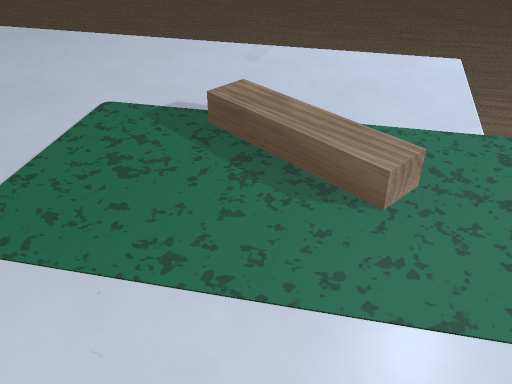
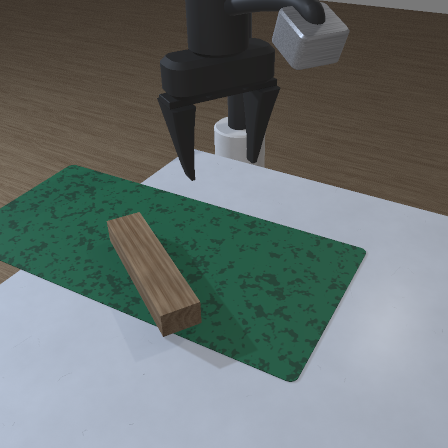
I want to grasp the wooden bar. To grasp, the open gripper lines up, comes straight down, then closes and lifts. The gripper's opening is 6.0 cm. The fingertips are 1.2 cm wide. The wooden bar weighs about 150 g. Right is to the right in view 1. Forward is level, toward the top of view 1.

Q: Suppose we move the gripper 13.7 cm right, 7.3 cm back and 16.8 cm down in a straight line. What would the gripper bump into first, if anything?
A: The wooden bar
